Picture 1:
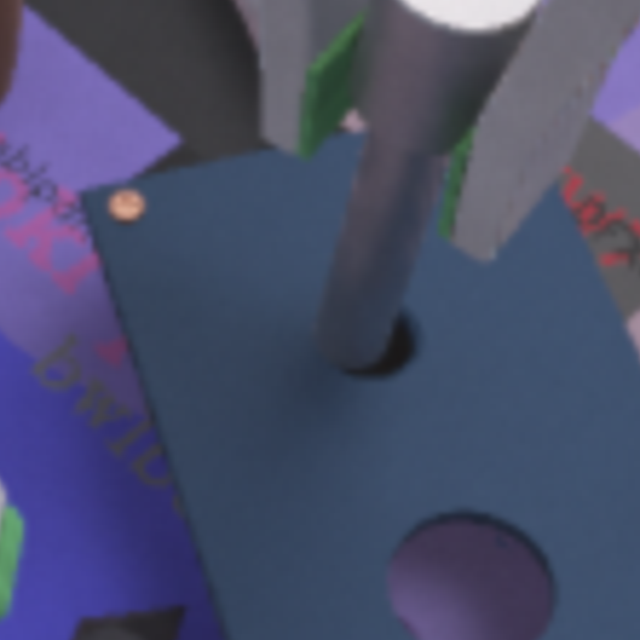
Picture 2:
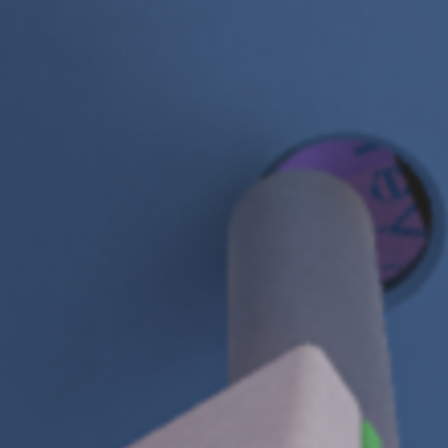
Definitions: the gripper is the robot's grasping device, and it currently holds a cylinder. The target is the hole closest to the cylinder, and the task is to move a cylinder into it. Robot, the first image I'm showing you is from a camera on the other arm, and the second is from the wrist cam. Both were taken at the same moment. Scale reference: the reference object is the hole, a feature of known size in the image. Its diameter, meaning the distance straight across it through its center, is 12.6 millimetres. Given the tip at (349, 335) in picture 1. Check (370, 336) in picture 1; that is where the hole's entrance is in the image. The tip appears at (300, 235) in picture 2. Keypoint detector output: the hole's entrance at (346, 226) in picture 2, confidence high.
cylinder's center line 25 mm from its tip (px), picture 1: (381, 235)
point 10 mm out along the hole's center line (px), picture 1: (378, 295)
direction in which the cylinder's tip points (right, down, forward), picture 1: [-0.07, 0.52, 0.85]
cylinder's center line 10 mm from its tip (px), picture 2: (304, 302)
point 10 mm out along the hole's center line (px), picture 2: (347, 284)
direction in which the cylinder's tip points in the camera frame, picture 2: [-0.02, -0.30, 0.95]
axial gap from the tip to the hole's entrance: 1.8 mm
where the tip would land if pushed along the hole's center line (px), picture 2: (300, 225)
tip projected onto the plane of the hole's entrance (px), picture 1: (348, 342)
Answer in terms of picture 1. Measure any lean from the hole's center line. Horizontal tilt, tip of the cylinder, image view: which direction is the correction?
Right
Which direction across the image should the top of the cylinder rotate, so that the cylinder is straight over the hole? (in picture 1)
Left
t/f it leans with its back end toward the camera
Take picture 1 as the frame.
true
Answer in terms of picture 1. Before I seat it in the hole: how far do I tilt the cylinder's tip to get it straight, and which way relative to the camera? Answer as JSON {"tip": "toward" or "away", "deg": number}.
{"tip": "toward", "deg": 2}
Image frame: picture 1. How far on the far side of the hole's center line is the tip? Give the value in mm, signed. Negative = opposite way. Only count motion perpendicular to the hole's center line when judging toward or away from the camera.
-1.7
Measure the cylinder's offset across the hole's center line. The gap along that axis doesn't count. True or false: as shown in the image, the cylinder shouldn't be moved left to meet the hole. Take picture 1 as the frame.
True
